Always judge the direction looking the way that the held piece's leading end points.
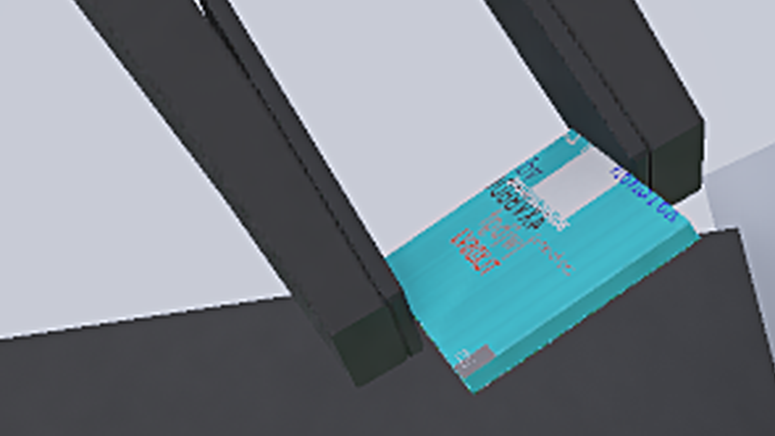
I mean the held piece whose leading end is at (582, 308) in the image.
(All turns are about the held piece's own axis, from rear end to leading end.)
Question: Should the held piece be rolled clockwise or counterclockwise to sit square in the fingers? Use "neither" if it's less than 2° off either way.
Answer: counterclockwise
